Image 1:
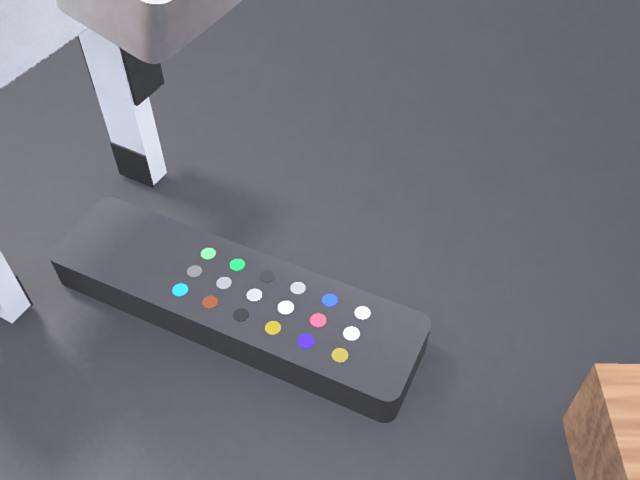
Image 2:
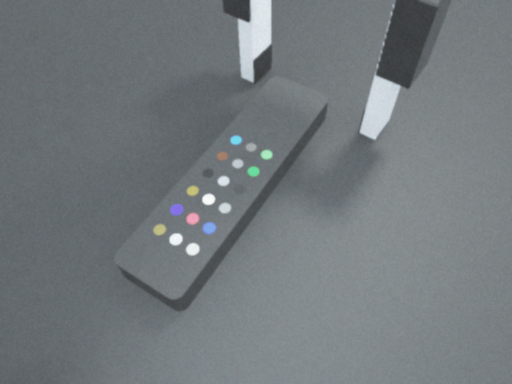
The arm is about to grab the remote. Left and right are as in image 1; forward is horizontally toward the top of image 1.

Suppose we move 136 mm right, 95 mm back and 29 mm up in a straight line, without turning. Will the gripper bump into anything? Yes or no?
No
